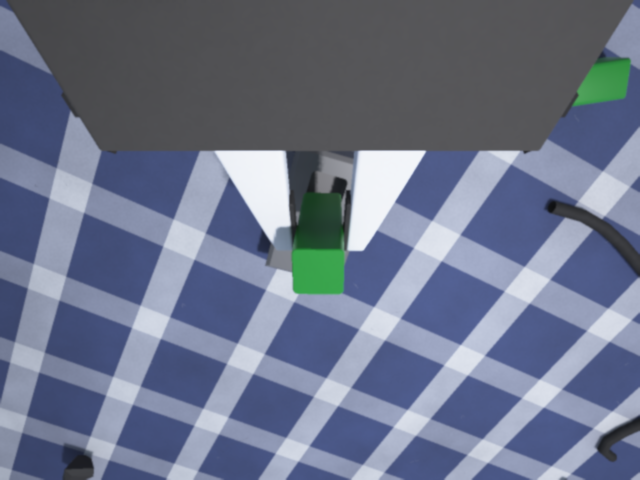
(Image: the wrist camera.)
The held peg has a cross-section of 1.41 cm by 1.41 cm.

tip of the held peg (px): (322, 210)
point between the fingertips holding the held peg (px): (319, 244)
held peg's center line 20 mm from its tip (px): (320, 231)
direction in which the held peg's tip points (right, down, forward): [0.03, -0.42, 0.91]
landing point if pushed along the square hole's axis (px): (322, 199)

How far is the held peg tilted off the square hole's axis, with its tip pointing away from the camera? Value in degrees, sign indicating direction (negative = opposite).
0

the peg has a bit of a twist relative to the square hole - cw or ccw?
ccw

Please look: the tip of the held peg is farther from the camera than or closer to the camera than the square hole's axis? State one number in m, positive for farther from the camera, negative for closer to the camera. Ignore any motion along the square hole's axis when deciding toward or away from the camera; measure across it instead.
0.0028

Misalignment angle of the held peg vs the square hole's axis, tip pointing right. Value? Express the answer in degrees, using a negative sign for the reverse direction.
1
